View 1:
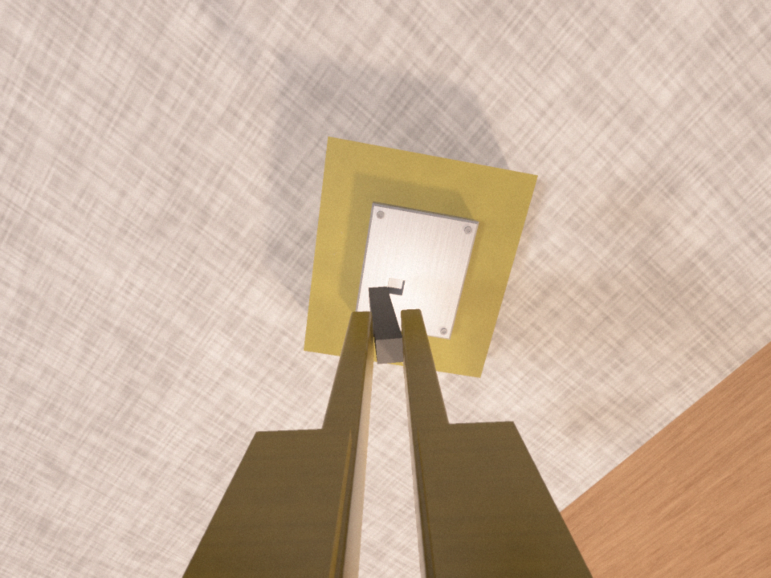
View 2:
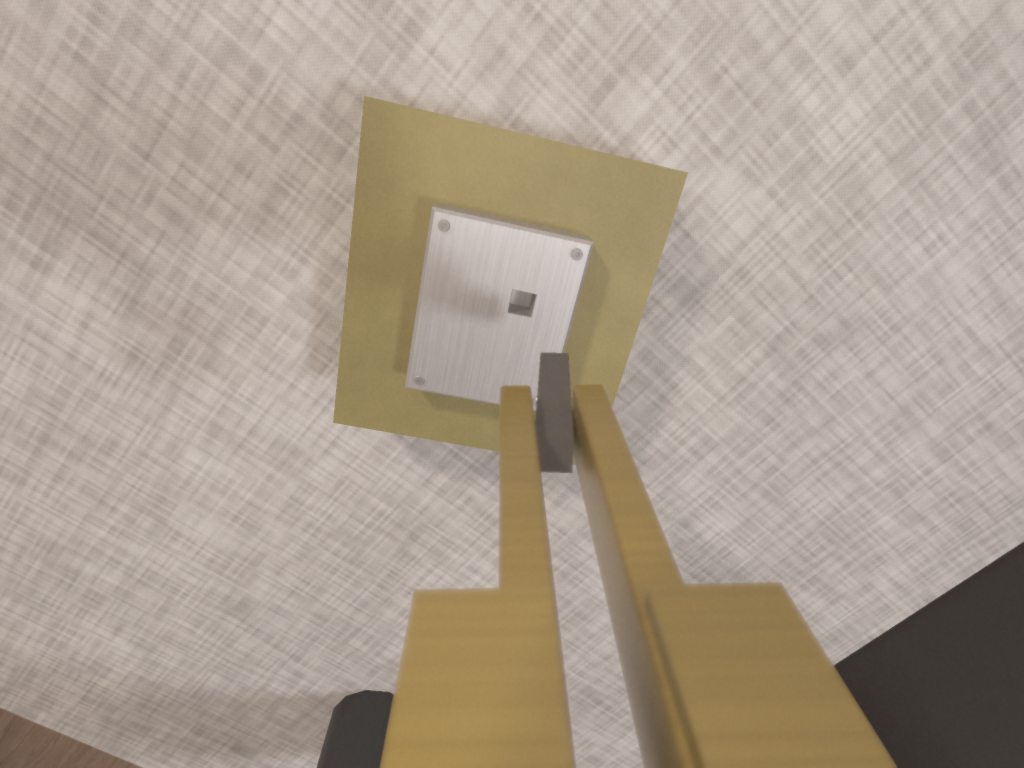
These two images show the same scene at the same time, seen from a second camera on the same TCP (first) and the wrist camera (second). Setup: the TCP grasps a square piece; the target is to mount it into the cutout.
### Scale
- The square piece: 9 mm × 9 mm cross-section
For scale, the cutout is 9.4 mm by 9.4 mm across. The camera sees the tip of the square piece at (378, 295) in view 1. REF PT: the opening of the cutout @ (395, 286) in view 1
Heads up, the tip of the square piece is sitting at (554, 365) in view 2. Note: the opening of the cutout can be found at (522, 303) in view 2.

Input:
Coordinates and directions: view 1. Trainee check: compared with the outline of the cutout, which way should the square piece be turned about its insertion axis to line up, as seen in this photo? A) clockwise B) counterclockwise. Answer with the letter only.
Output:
A
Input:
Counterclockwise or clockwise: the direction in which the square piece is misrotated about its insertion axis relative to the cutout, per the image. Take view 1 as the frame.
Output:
counterclockwise
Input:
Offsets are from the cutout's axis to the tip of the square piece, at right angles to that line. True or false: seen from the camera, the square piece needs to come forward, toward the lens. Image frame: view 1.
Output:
False
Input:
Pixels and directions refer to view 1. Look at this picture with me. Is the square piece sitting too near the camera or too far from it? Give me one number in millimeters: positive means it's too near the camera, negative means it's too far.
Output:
+8.4 mm
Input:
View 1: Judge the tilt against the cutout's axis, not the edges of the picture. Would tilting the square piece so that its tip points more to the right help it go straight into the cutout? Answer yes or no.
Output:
yes
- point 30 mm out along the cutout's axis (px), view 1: (397, 303)
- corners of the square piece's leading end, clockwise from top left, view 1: (368, 287), (387, 286), (387, 303), (369, 305)
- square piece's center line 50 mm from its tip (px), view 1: (388, 342)
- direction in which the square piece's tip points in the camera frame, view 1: [-0.09, -0.32, 0.94]
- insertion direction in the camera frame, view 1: [0.00, -0.31, 0.95]
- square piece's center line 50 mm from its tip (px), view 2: (553, 441)
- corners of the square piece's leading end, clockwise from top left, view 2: (540, 352), (568, 352), (567, 378), (540, 378)
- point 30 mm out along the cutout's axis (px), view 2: (525, 328)
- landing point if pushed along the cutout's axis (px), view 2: (544, 324)
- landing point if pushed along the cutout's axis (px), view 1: (379, 273)
